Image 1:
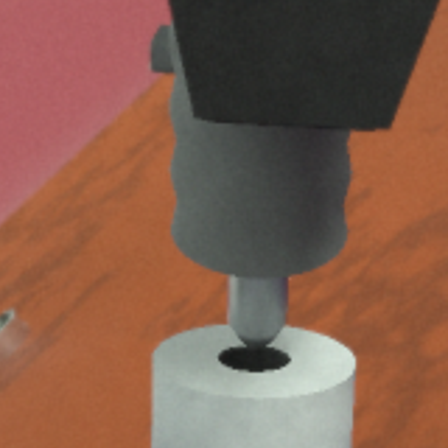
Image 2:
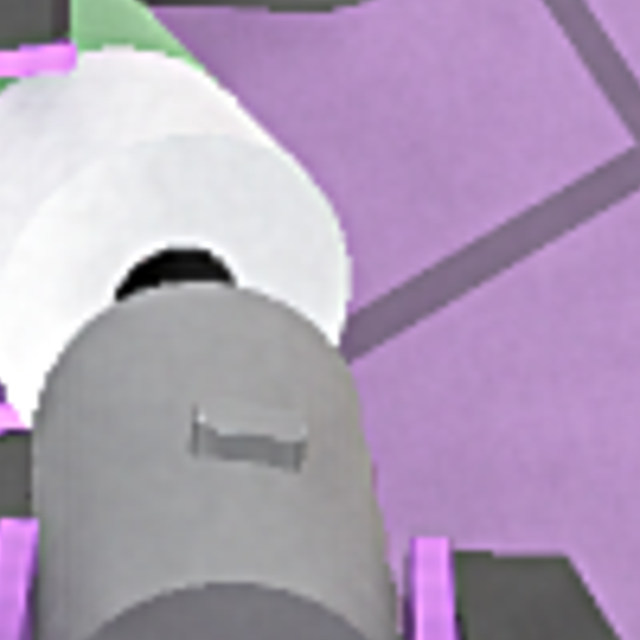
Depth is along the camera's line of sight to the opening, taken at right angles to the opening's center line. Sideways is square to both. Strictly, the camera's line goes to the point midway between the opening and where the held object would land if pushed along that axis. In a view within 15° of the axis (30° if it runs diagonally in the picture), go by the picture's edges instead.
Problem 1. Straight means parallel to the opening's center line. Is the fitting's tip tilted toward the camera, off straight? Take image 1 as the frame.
No.

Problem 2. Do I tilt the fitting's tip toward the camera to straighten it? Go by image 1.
Yes.
